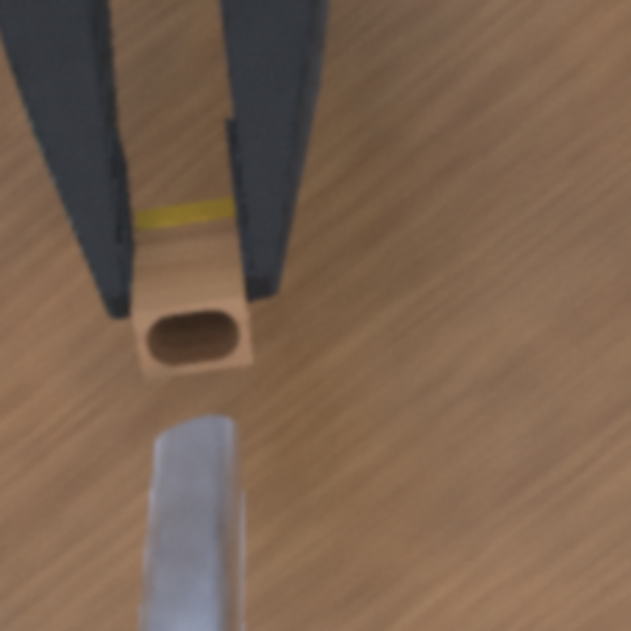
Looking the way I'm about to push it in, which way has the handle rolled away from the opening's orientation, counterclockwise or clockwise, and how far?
Counterclockwise, 10°.
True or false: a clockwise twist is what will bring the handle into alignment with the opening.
True
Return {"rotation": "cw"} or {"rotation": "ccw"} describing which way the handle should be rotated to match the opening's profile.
{"rotation": "cw"}
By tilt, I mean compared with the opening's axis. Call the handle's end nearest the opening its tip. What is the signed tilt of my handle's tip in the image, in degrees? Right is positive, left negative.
2°
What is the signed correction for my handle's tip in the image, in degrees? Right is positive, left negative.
-2°
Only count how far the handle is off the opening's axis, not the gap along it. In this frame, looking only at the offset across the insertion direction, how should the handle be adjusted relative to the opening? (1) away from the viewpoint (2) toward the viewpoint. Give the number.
2
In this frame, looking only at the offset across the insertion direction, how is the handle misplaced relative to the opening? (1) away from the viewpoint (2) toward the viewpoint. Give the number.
1
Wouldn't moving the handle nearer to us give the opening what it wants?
Yes
